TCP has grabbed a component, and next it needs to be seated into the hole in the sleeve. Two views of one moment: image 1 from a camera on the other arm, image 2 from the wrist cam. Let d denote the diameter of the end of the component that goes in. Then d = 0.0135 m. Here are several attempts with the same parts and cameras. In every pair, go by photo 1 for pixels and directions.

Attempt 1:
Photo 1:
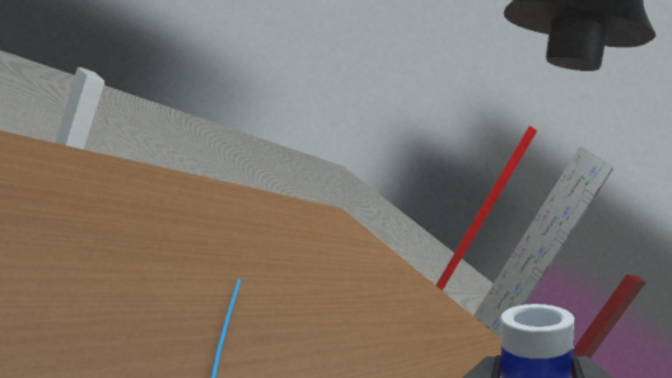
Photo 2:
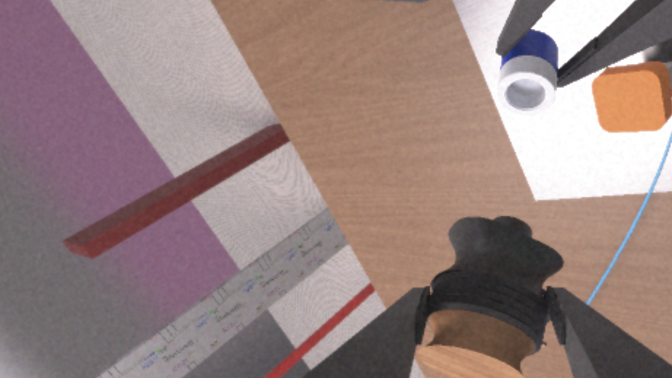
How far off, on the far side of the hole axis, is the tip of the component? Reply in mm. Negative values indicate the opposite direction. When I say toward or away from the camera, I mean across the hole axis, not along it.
-10.6

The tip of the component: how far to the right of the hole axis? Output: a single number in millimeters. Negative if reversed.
6.9

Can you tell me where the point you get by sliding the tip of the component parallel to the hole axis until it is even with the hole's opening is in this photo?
(559, 330)

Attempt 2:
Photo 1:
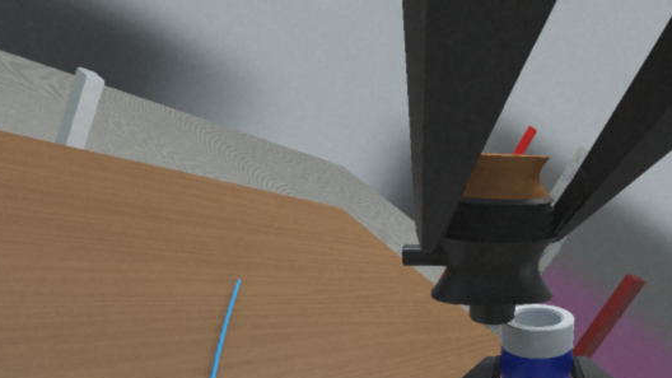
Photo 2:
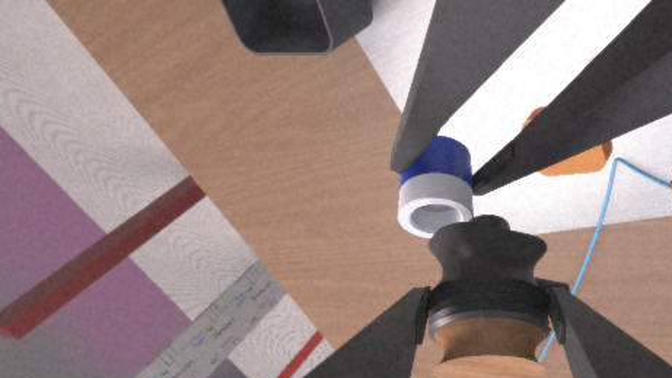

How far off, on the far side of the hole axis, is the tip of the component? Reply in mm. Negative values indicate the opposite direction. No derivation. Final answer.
-7.5

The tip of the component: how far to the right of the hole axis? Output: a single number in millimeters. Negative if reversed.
-13.8

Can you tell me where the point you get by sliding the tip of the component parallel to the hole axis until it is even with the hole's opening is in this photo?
(492, 325)

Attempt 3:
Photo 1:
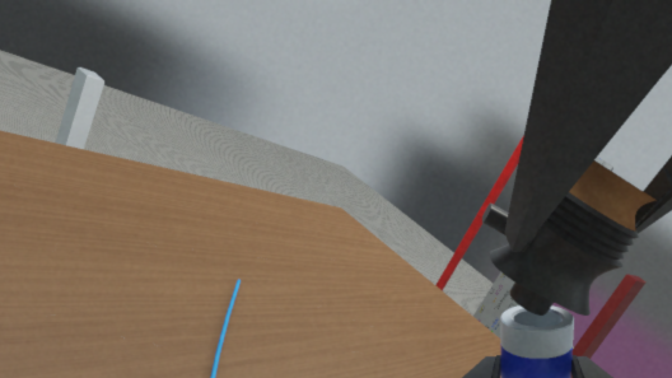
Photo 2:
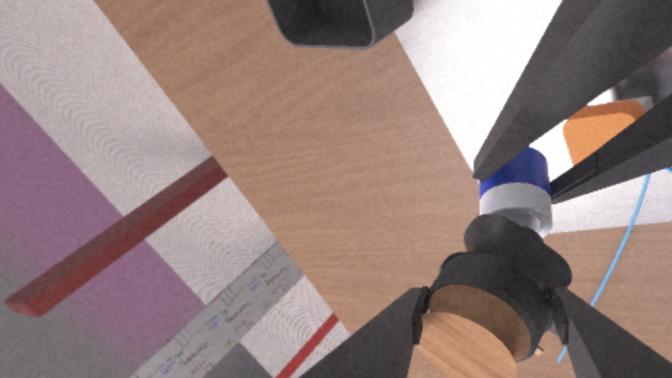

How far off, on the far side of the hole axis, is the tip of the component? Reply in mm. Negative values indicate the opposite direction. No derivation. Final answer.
-0.3

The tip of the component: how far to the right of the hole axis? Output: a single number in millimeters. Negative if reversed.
-3.2

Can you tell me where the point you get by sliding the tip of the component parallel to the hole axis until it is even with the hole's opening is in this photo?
(527, 316)
